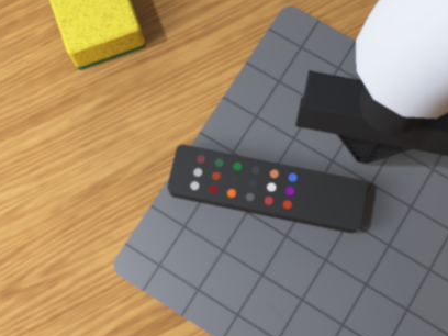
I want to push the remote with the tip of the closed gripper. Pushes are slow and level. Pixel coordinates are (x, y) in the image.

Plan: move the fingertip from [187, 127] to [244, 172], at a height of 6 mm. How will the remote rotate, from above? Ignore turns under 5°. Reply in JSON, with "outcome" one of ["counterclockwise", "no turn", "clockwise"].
{"outcome": "counterclockwise"}
